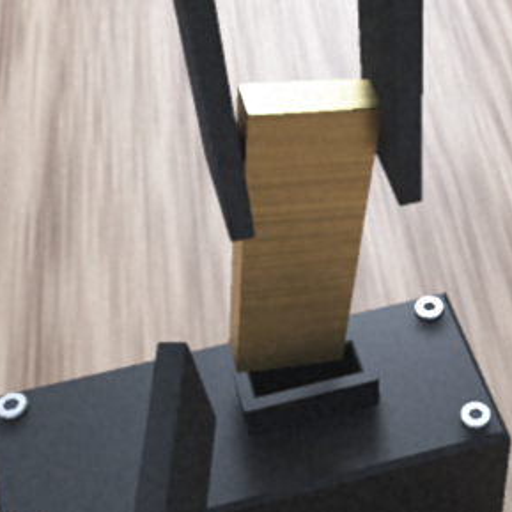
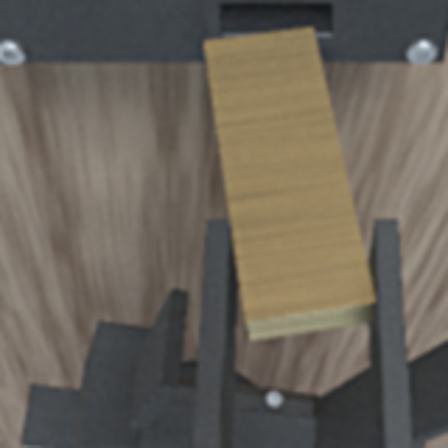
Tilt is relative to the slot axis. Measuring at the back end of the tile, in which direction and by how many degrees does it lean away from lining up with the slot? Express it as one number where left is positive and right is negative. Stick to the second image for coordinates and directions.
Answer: -10°
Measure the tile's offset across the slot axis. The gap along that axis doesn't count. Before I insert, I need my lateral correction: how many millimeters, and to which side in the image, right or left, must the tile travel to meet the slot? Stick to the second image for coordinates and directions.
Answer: 3.0 mm, right
